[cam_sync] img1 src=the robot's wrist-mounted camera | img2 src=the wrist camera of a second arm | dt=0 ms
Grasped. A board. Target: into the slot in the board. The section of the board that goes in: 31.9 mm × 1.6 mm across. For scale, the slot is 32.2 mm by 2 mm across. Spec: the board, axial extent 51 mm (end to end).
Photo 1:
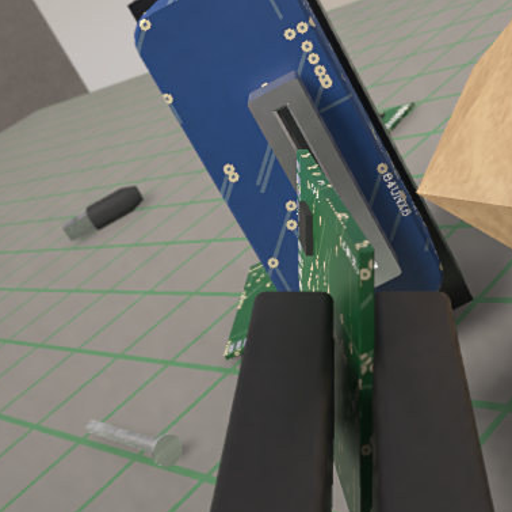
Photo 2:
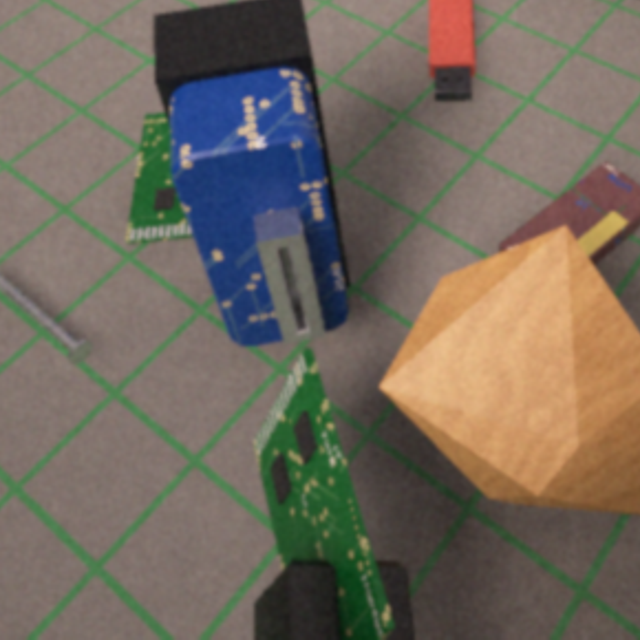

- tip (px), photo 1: (303, 254)
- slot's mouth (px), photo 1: (326, 190)
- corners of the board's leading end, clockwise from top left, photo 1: (296, 149), (307, 148), (310, 354), (300, 355)
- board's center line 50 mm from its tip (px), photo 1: (366, 401)
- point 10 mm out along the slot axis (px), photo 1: (329, 209)
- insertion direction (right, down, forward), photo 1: [-0.06, -0.26, 0.96]
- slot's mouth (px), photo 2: (293, 292)
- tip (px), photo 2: (281, 396)
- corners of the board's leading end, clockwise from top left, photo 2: (303, 347), (311, 346), (260, 440), (253, 441)
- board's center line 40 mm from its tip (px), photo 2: (335, 605)
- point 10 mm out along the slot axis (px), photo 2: (298, 333)
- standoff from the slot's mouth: 0.0230 m
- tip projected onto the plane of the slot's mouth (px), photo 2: (270, 297)
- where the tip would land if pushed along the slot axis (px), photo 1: (301, 204)

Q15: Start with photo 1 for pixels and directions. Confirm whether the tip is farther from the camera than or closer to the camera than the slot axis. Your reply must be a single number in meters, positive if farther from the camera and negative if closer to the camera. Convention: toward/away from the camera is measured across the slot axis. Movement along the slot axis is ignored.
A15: 0.0021

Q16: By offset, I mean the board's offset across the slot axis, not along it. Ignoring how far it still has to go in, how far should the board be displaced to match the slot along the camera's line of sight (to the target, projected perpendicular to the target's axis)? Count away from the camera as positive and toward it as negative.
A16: -2.1 mm

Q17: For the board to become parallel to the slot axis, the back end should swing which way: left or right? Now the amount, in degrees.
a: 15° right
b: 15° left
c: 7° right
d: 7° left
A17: d

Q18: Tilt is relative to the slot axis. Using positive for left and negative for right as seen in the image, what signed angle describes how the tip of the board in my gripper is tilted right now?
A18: 7°

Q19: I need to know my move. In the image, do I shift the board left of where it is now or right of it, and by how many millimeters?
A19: Right of it, 4.5 mm

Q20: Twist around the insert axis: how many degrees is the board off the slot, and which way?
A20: 27°, clockwise

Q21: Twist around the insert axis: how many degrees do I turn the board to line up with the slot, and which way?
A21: 27°, counterclockwise

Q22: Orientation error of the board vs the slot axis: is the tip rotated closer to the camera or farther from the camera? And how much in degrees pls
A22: farther, 3°

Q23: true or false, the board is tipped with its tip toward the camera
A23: false
